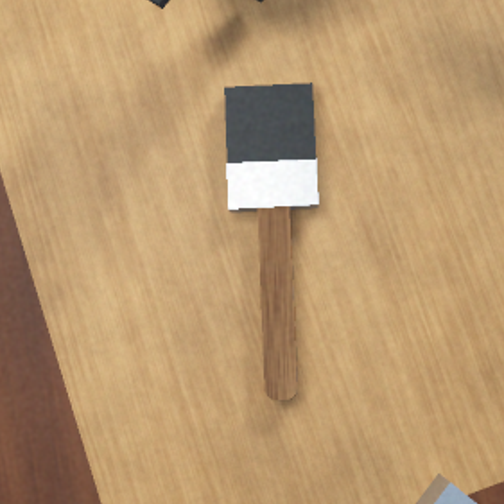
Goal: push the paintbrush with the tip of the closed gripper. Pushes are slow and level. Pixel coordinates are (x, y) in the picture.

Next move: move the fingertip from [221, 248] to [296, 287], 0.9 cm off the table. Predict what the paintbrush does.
It slides, and turns counterclockwise by about 20° (seen from above).
